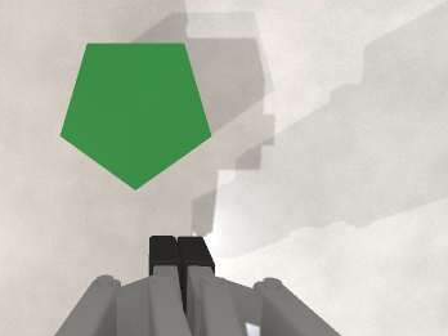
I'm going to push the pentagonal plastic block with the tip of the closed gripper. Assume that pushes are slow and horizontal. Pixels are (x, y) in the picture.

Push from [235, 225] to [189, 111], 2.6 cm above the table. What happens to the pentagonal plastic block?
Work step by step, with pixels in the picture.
In the picture, it goes mostly up.
The center of mass is at [137, 112].
The push's line passes right of the center of mass.
Pushing up, right of the center of mass, turns it counterclockwise.
Answer: It slides, and turns counterclockwise by about 40° (seen from above).
